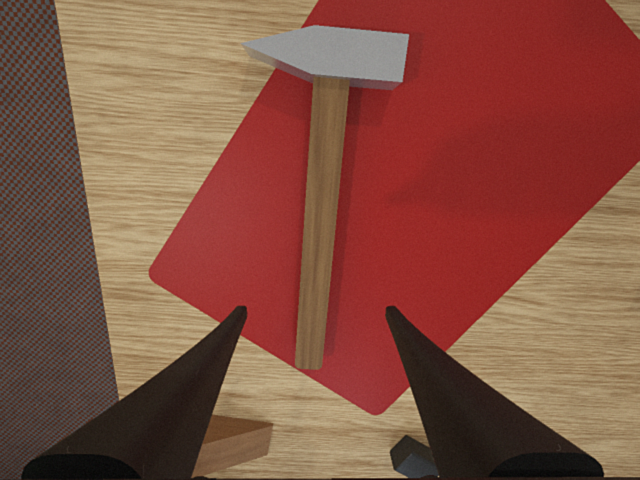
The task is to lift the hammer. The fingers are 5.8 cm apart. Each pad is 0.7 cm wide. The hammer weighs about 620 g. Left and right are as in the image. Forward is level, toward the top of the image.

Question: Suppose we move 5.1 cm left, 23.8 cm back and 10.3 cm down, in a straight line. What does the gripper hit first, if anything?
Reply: Nothing
